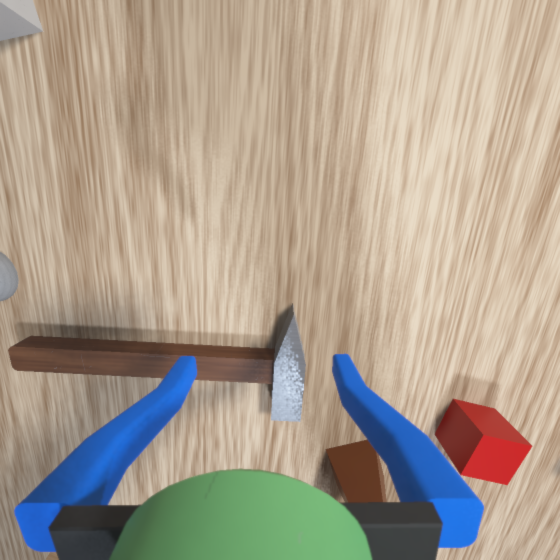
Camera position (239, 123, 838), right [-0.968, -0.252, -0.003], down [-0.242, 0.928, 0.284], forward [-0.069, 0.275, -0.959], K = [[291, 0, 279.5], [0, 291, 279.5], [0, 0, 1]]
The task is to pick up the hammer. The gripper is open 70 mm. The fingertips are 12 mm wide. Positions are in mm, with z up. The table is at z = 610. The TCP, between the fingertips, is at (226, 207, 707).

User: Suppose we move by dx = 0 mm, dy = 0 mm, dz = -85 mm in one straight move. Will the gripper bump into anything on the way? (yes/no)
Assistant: no

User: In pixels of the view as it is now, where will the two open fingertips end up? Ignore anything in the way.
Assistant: (226, 305) and (314, 304)
